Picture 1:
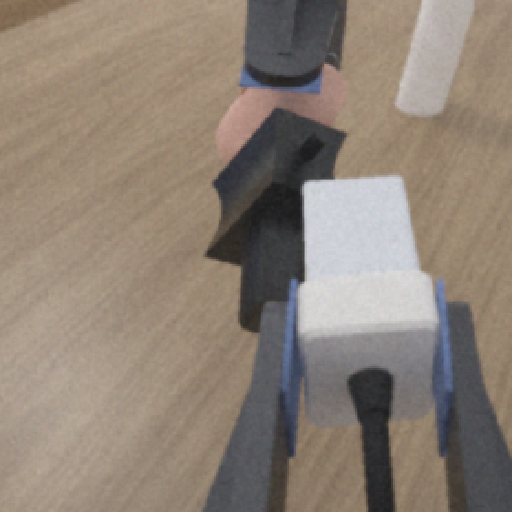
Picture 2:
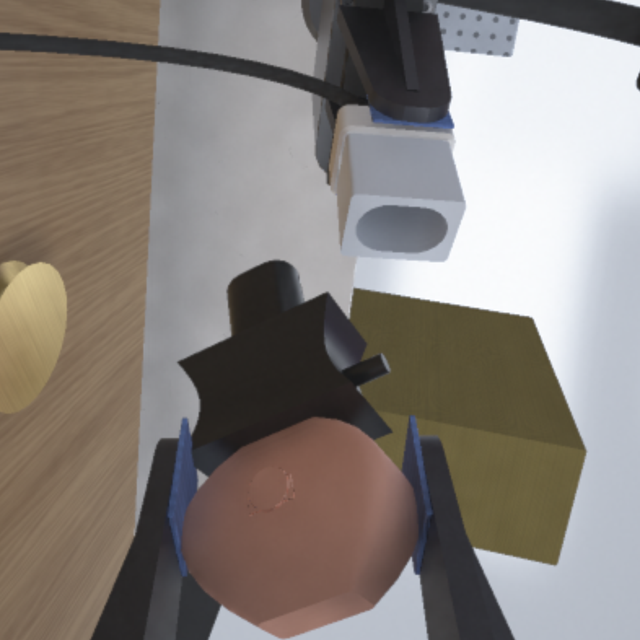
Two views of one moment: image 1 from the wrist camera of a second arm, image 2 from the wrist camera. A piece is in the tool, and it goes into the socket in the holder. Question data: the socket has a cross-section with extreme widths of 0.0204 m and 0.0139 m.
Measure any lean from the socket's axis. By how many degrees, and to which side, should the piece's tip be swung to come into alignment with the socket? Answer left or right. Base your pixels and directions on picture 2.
8.8 degrees, right

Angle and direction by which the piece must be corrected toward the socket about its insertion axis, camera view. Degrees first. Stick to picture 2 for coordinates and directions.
32.9° clockwise

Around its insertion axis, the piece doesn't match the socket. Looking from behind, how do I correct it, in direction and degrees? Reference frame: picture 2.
Clockwise by 32.9°

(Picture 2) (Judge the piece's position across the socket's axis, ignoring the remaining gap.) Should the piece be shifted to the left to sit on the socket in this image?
No

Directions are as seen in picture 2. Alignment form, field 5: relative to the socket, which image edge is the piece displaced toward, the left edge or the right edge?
Left edge

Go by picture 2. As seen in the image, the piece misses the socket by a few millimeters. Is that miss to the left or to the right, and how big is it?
To the left, 32.3 mm

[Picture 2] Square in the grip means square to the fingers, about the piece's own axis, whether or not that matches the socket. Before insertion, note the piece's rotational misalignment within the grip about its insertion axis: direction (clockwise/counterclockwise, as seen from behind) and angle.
Counterclockwise, 26.8°

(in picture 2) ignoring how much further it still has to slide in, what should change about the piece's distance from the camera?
make it closer
